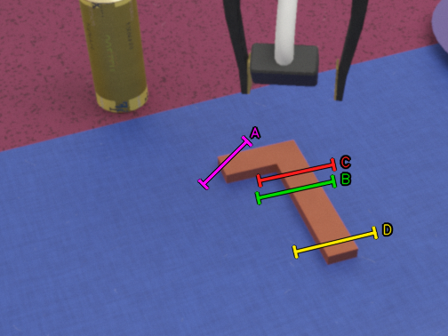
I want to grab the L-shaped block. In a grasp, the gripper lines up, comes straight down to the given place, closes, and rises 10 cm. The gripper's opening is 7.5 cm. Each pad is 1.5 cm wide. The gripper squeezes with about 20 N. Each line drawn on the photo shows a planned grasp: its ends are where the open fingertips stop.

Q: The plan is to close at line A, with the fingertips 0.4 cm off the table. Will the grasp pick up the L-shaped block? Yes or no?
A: No
